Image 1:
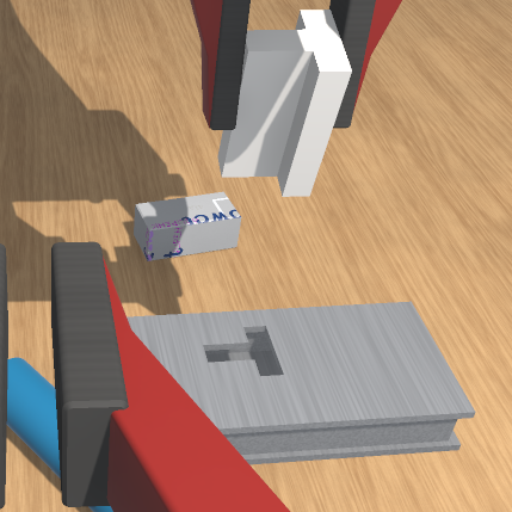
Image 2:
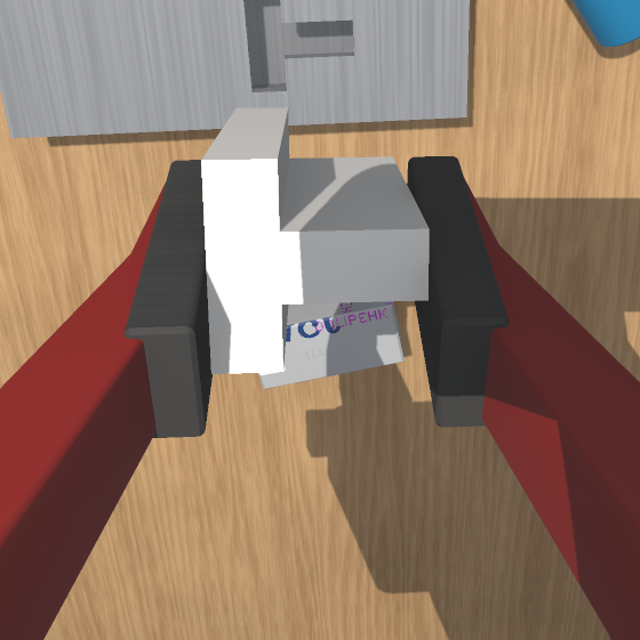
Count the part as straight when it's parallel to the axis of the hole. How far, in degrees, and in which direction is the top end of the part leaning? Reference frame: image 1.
3.9° to the right
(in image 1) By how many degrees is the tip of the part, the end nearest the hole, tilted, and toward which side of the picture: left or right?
3.9° to the left
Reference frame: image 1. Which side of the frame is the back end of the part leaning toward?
Right
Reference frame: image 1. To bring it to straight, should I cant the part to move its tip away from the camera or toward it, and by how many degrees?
Tip toward the camera, 13.3°
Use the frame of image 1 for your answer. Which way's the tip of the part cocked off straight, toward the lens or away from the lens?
Away
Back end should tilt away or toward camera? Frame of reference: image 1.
away
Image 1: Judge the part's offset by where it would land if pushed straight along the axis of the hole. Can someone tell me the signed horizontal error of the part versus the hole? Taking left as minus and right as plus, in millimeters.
-3.3 mm
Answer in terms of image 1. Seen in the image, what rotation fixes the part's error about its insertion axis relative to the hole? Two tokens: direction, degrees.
anticlockwise 2.2
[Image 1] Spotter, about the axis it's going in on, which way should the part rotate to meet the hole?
Counterclockwise
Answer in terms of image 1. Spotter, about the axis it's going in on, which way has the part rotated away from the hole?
Clockwise
